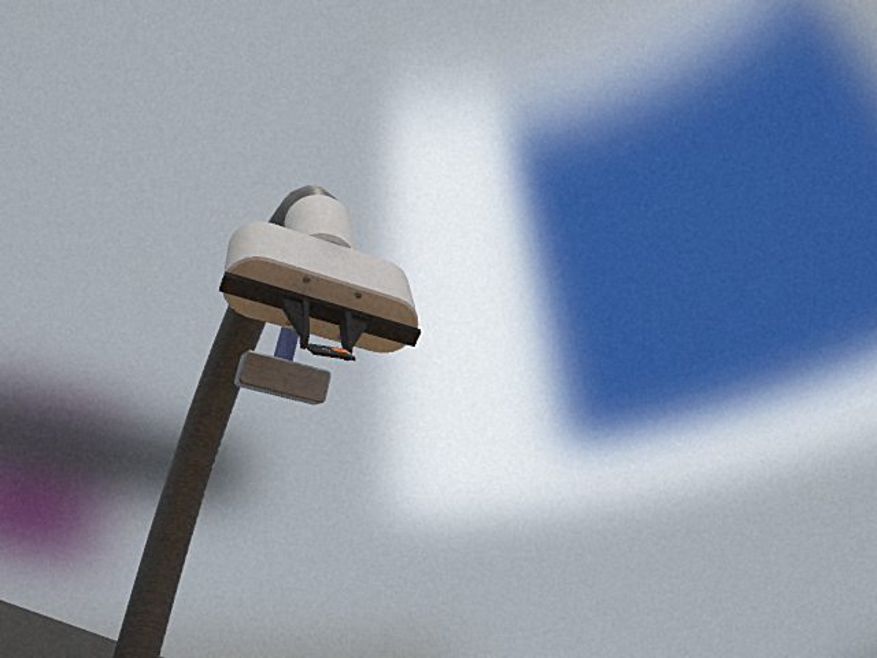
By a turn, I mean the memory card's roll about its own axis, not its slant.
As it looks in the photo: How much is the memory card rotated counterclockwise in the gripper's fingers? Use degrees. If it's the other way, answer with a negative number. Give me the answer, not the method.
6
